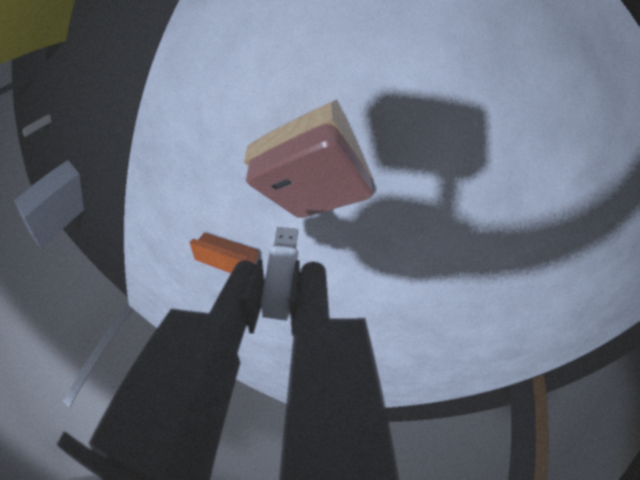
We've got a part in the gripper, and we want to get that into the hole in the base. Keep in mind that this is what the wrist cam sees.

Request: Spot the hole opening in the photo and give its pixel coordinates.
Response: (281, 184)
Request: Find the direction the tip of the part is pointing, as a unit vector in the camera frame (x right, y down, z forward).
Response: [0.11, -0.93, 0.35]
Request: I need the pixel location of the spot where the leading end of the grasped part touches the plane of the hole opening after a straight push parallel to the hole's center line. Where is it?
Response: (290, 190)
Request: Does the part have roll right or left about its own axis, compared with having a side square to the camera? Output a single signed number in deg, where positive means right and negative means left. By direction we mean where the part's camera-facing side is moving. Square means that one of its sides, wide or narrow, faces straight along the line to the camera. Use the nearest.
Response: -9
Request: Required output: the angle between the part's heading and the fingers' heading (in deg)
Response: 46
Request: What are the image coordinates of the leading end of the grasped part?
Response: (287, 228)
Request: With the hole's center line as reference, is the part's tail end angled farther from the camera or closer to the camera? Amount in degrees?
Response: 3° farther
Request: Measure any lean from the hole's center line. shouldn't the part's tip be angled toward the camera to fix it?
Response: no
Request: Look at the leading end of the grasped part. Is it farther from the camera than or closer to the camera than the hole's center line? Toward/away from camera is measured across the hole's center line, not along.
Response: Farther
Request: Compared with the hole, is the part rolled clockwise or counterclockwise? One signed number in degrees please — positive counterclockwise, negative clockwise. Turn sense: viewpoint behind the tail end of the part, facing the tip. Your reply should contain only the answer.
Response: -32
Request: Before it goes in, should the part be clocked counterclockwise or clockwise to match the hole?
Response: counterclockwise
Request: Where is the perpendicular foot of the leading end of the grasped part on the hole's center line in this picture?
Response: (278, 223)
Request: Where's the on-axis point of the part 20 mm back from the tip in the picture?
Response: (282, 263)
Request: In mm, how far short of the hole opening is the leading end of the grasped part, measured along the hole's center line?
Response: 25.4 mm
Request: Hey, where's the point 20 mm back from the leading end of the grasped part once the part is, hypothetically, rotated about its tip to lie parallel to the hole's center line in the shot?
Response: (286, 263)
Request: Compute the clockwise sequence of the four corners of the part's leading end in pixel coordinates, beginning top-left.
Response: (276, 226), (298, 228), (298, 231), (277, 229)
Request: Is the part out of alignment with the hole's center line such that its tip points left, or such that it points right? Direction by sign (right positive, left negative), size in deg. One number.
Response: 5
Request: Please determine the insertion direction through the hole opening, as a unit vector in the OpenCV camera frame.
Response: [0.01, -0.92, 0.39]
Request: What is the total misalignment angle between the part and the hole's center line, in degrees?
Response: 6
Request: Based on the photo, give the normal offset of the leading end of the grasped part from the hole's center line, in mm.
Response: 7.9
